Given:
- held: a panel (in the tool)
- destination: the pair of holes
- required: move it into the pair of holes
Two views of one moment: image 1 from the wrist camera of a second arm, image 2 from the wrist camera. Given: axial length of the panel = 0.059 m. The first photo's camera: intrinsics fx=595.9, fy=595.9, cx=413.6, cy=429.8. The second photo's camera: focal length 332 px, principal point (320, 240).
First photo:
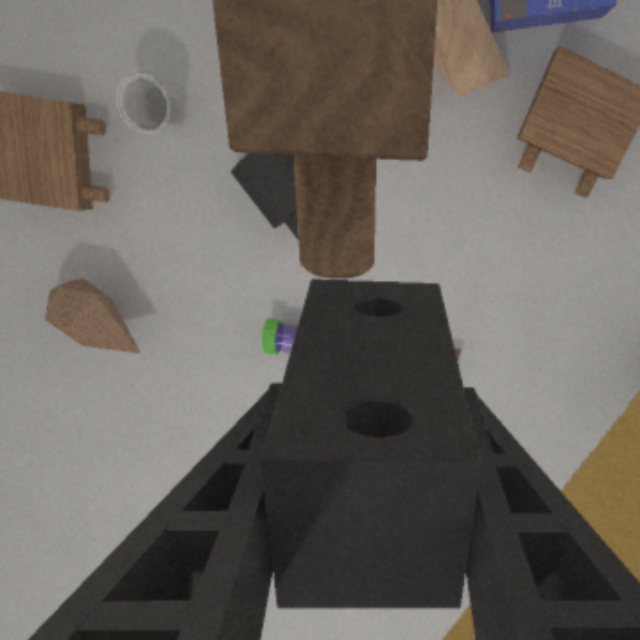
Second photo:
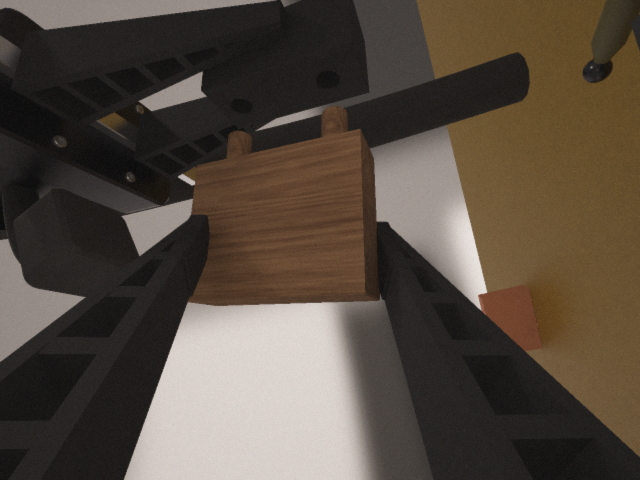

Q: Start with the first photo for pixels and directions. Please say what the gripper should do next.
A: Swing the panel's back end 2° farther from the camera, pivoting on its leading end. Shift the panel 5.3 mm right and 3.7 mm closer to the camera. Then slide it straight in.
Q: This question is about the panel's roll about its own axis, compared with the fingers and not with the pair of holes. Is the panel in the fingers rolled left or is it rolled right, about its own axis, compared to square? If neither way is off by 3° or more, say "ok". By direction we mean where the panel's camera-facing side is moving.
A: Right
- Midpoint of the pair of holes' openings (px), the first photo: (378, 351)
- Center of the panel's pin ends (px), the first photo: (342, 218)
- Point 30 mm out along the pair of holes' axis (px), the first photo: (383, 128)
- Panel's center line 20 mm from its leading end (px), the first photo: (339, 45)
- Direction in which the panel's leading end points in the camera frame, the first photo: [-0.06, 0.81, 0.59]
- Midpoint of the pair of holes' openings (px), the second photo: (282, 94)
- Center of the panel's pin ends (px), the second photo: (284, 125)
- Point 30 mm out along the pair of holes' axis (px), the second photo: (282, 165)
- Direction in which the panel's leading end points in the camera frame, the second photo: [0.01, -0.96, 0.28]
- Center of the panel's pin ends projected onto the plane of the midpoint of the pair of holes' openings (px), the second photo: (285, 82)
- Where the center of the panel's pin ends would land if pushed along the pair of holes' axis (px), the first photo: (343, 339)
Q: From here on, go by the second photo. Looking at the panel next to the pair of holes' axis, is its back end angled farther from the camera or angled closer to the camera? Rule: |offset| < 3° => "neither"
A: neither
